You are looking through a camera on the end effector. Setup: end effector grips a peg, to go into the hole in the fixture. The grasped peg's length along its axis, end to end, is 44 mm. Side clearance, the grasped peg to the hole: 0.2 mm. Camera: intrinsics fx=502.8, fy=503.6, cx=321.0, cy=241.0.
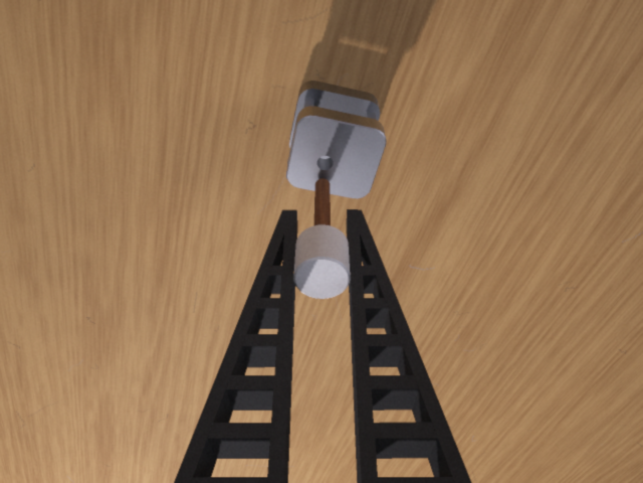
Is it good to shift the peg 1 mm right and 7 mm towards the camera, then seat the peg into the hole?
Yes. It's already straight, so go ahead.
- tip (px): (322, 184)
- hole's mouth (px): (325, 163)
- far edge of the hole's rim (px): (325, 170)
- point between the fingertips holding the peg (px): (321, 217)
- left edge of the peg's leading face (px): (315, 184)
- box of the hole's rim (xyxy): [316, 155, 333, 170]
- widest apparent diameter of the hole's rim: 16 px
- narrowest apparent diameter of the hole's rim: 14 px
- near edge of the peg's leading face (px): (322, 178)
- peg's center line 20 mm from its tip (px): (322, 222)
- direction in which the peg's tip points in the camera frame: [0.01, -0.62, 0.79]
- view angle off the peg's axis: 32°
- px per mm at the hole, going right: 3.2
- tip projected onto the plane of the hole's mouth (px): (322, 182)
